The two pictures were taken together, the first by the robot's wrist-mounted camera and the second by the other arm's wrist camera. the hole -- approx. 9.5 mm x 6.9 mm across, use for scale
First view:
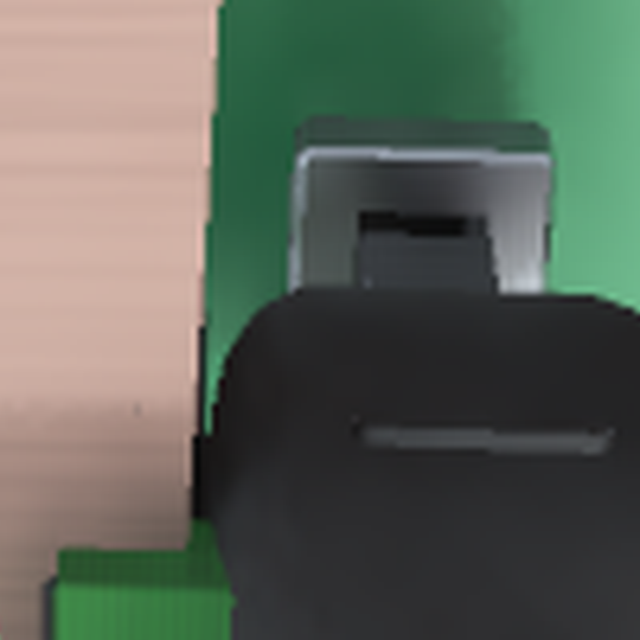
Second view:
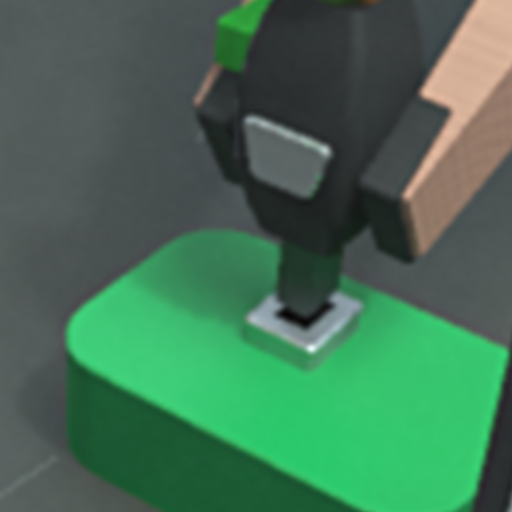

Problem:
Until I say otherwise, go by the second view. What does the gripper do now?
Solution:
It's lined up and straight, so slide it straight in.

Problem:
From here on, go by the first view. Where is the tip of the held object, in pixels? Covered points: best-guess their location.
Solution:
(420, 315)

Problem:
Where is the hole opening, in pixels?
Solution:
(418, 297)

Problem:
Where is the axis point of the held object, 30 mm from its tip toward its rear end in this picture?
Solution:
(450, 573)

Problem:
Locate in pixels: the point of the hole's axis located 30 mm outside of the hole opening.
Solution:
(449, 553)

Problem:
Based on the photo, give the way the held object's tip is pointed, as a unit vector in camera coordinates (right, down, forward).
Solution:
[0.05, -0.50, 0.87]

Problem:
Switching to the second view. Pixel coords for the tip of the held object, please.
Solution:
(306, 297)

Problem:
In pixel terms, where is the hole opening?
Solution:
(304, 310)

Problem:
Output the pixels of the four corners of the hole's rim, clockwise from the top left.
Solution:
(272, 315), (303, 289), (337, 304), (306, 331)

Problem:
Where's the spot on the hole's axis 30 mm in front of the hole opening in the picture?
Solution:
(324, 149)

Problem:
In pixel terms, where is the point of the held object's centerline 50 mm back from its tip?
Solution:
(341, 7)

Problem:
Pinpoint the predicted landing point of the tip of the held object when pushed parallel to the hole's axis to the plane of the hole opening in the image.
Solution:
(305, 309)

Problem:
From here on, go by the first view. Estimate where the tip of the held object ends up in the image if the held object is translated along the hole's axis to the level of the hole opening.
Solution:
(418, 297)
